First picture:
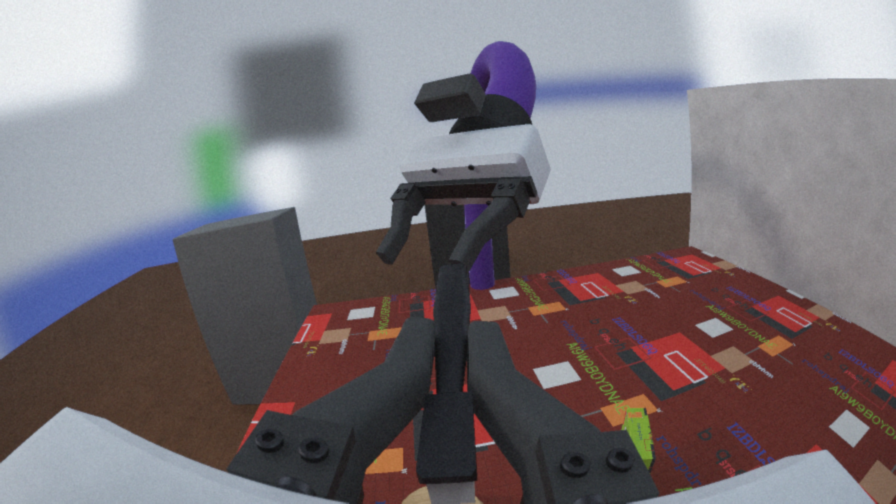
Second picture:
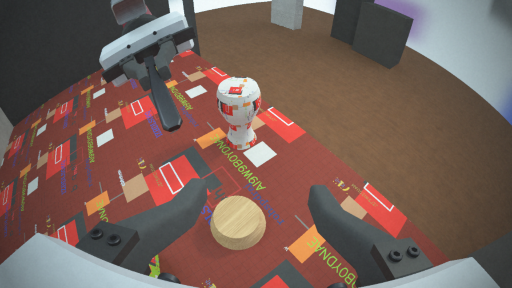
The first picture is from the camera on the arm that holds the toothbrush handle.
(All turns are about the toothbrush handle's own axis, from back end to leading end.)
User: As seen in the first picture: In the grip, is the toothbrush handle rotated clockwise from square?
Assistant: no
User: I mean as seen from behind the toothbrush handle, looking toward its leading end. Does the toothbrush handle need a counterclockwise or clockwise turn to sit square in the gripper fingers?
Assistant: clockwise
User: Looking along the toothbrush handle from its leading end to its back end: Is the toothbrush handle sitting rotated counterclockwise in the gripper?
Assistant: no
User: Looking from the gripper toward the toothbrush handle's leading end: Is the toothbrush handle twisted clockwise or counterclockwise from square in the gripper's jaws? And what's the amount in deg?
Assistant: counterclockwise, 9 degrees
